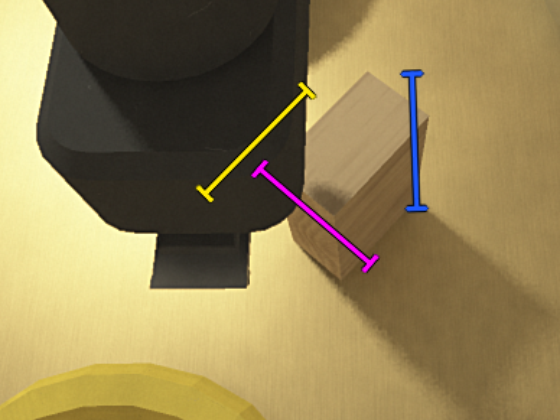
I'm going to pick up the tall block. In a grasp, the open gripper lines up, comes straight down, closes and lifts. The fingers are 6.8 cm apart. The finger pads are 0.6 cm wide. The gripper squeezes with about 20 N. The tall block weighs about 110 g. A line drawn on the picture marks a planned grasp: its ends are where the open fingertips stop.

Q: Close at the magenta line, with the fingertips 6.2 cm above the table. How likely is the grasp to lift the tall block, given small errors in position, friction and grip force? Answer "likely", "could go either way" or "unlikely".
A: likely
